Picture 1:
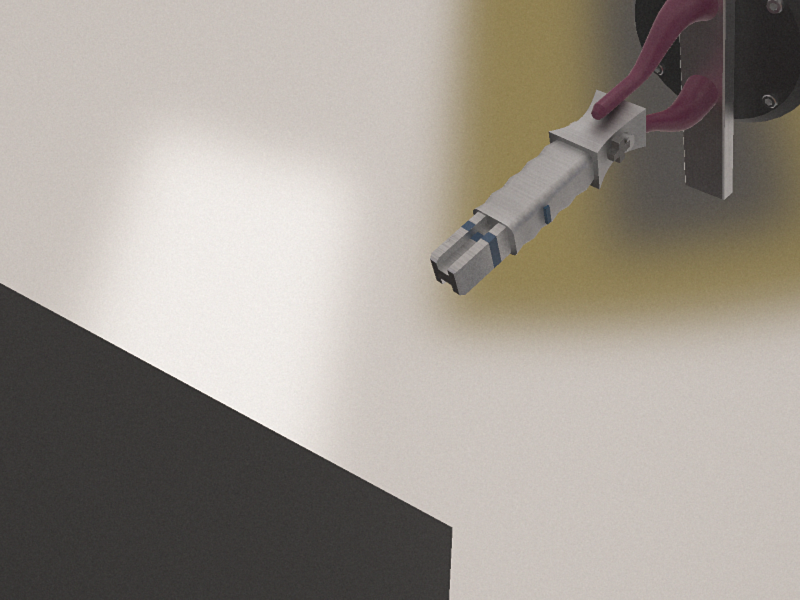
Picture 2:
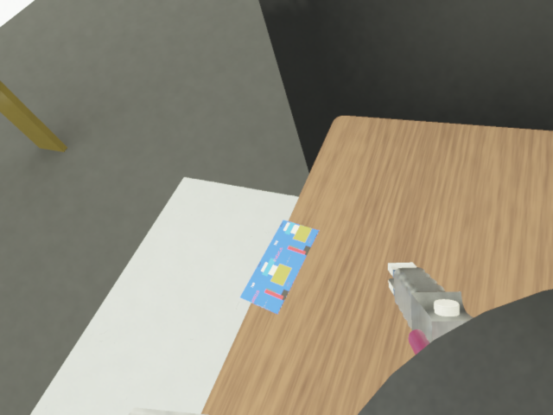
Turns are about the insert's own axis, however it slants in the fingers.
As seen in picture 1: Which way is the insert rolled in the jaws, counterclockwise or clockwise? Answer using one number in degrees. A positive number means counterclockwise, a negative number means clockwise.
-4
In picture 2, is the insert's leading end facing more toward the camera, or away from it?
Away
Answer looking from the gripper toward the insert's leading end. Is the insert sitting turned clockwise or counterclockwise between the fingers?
Counterclockwise
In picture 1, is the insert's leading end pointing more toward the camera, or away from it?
Toward
